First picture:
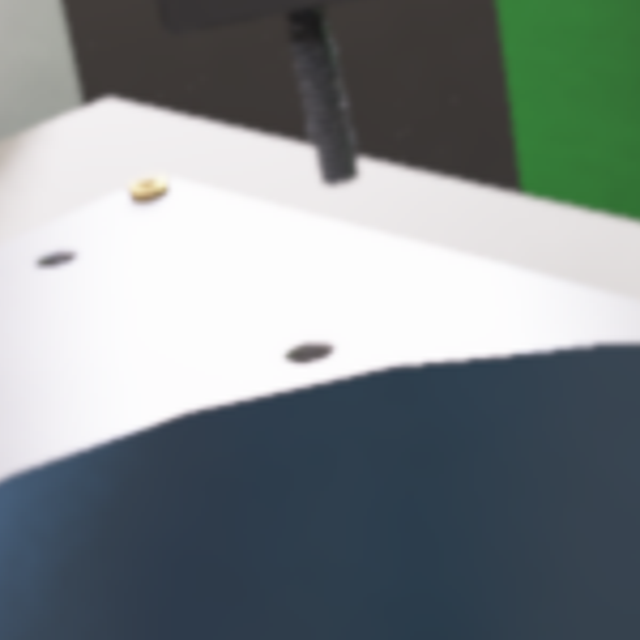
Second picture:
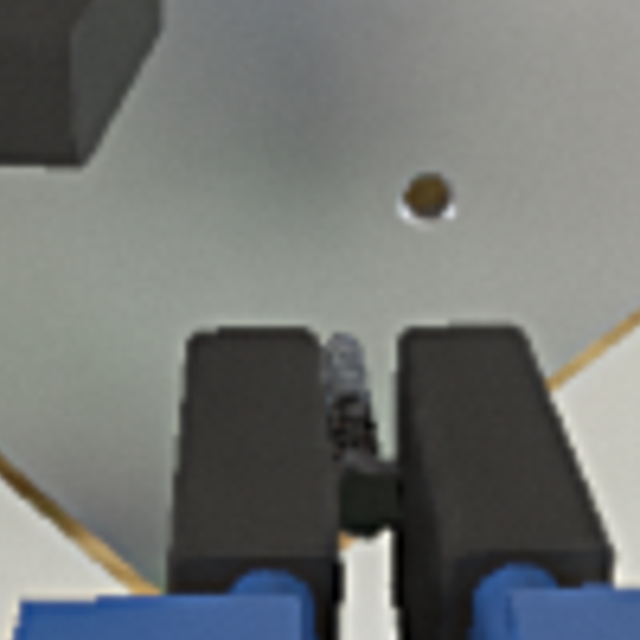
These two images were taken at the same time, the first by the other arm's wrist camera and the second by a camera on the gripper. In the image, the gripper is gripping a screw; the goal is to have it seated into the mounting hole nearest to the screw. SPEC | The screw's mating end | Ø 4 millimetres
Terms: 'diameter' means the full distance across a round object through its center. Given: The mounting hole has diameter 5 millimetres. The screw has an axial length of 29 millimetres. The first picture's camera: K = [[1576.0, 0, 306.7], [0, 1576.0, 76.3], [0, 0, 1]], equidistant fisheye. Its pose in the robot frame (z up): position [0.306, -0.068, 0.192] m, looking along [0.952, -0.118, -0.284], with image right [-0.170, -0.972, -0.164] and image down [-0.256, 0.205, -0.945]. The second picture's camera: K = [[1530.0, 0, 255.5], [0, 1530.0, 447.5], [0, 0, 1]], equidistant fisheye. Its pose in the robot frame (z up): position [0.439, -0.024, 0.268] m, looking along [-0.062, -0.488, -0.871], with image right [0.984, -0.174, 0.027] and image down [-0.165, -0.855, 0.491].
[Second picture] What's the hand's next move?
Tilt the screw's rear end 2 degrees further from the camera, pivoting on its tip. Shift the screw 12 mm to the right and 3 mm nearer to the camera. Then slide it straight in.
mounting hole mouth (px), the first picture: (309, 352)
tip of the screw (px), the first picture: (340, 178)
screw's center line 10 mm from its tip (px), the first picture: (319, 77)
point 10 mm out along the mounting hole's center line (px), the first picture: (293, 265)
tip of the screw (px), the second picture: (341, 351)
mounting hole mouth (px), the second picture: (427, 200)
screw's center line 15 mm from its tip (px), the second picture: (352, 423)
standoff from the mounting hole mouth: 22 mm
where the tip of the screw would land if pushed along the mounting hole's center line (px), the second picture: (325, 258)
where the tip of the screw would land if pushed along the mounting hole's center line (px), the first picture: (376, 391)
